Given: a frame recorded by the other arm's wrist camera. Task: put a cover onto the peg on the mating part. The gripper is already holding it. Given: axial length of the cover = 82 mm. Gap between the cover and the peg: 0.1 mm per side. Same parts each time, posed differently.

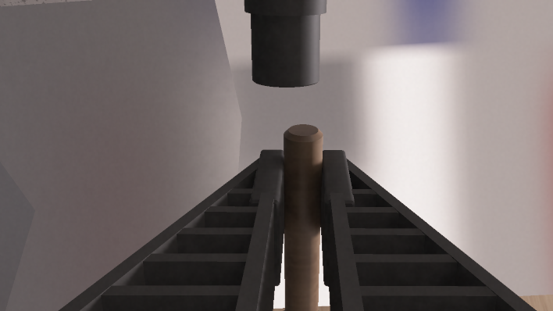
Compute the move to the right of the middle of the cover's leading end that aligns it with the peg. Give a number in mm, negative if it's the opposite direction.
4
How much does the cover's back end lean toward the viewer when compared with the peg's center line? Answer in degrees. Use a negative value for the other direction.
-7
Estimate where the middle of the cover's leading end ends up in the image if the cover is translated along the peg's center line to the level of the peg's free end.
(286,132)

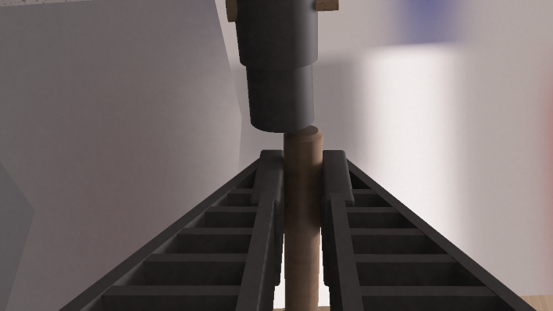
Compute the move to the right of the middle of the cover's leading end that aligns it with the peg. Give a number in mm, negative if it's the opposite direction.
5
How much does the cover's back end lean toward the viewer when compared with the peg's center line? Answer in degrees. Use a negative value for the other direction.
-1
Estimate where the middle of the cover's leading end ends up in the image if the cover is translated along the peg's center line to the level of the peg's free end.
(282,128)

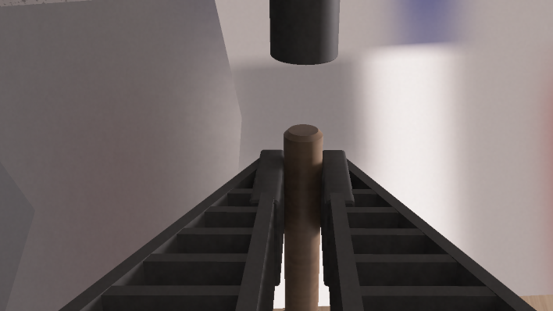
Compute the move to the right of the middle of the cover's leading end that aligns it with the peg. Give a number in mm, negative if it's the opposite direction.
0
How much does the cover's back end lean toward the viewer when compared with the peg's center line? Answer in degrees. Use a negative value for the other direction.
0
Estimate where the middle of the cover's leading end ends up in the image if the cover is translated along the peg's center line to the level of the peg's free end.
(303,130)

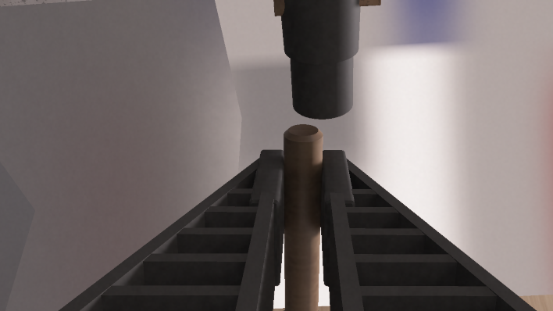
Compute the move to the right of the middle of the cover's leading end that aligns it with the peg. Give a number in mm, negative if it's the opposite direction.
-5
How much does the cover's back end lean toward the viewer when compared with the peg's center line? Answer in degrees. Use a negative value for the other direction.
7
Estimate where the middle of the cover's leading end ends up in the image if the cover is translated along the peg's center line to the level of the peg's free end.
(322,113)

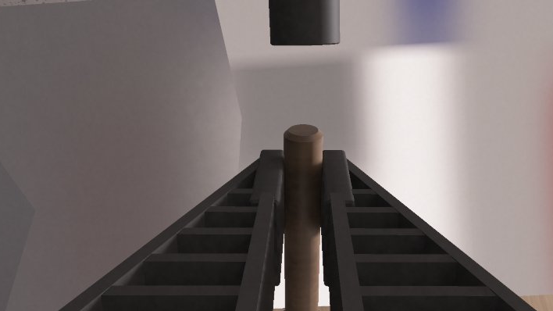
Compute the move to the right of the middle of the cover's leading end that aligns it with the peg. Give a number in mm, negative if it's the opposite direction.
0
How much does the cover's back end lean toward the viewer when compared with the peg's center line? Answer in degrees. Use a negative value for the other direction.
-13
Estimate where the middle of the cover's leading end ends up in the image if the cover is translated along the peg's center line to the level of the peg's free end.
(304,134)

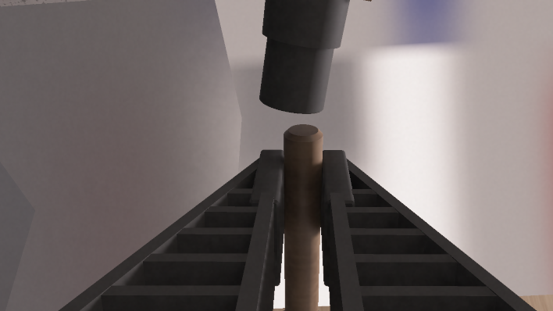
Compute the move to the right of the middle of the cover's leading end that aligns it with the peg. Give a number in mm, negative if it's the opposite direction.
3
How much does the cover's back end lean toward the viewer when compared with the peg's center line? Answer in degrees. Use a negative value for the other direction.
-5
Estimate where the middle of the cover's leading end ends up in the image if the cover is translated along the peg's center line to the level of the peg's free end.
(291,130)

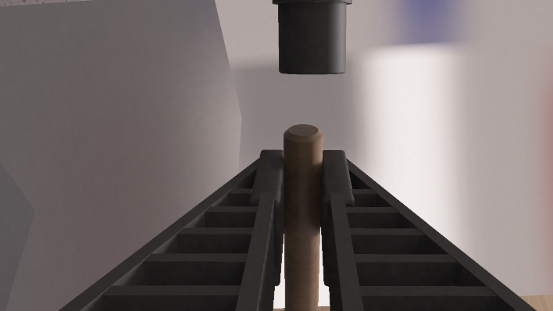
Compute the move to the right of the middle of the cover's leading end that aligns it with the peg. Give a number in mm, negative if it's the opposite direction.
-2
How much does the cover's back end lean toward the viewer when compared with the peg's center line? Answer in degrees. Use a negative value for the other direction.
-15
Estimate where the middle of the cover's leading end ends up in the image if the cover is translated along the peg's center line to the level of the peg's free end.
(311,129)

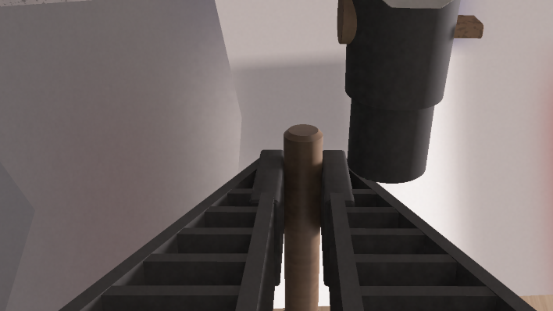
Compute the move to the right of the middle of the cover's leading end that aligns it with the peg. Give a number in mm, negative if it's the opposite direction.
-18
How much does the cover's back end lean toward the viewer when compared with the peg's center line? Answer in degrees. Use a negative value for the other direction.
2
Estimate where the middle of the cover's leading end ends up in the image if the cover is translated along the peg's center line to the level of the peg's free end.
(384,191)
